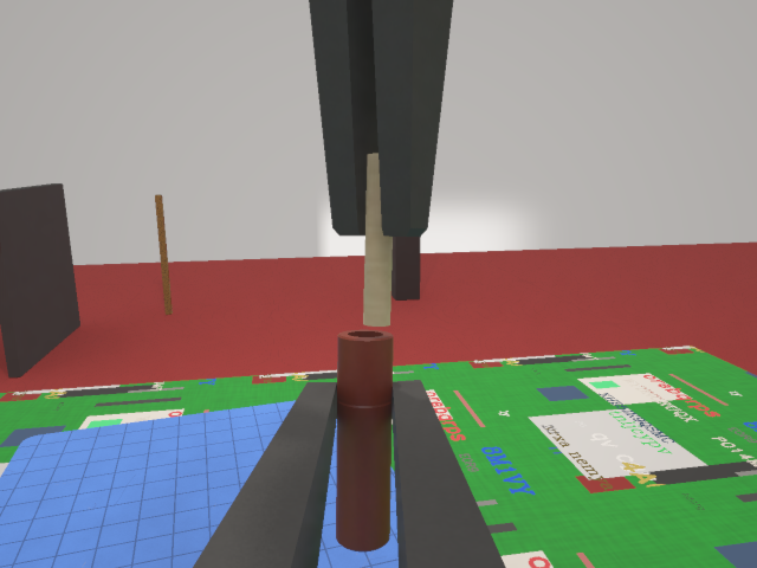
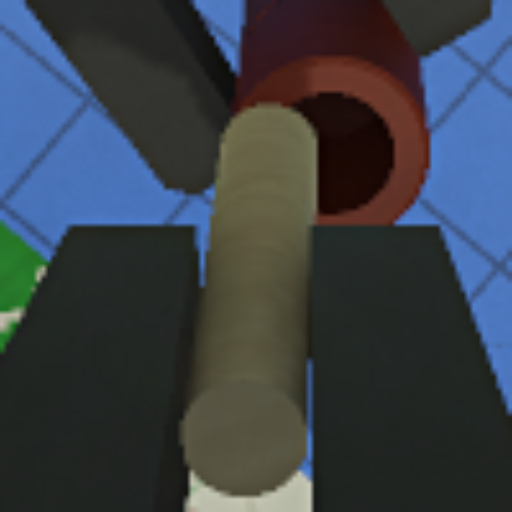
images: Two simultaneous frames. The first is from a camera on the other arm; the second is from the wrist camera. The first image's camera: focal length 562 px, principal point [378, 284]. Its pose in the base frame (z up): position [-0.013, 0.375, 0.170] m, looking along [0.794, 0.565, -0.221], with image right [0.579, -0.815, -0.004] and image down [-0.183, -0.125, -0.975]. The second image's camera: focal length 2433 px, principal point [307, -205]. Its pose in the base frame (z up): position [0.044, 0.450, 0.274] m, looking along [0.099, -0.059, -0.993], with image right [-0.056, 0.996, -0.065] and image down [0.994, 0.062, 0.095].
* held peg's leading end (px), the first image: [376, 324]
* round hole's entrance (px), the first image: [365, 334]
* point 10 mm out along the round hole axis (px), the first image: [366, 287]
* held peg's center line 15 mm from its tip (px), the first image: [378, 252]
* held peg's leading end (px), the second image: [269, 150]
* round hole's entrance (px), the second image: [330, 153]
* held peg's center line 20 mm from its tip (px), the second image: [256, 296]
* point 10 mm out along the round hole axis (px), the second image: [330, 219]
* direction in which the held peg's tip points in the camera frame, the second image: [0.02, -0.22, 0.97]
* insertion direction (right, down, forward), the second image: [0.01, -0.22, 0.98]
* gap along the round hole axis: 2.6 mm
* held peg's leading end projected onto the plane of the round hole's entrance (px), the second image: [270, 134]
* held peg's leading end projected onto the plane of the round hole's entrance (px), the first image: [376, 336]
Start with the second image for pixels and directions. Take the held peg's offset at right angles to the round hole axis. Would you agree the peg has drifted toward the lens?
Yes
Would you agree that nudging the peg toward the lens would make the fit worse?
Yes
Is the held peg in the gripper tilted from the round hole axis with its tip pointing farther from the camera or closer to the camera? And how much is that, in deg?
0.2 deg closer
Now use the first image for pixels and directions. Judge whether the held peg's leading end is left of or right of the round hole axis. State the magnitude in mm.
2.3 mm right
